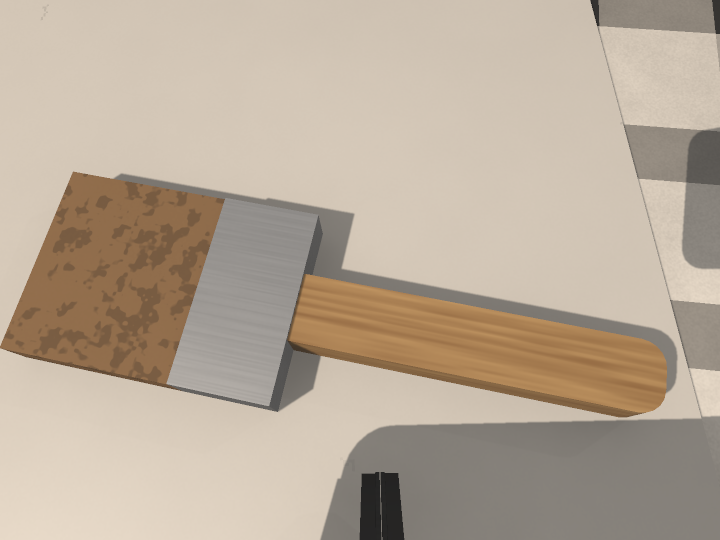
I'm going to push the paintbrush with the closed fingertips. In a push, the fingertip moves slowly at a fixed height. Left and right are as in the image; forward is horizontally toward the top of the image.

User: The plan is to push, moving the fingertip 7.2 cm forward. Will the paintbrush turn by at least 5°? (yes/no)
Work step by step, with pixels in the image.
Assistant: The push goes from (380, 503) to (376, 223).
In the image, it goes mostly up.
The center of mass is at (276, 307).
The push's line passes right of the center of mass.
Pushing up, right of the center of mass, turns it counterclockwise.
Answer: yes

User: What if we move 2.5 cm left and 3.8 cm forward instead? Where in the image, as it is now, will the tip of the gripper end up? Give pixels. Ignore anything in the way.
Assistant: (281, 345)

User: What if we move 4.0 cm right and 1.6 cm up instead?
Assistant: (572, 506)

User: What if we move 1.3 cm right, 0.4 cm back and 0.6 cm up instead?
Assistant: (439, 524)

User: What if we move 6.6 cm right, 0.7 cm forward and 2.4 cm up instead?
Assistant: (717, 470)
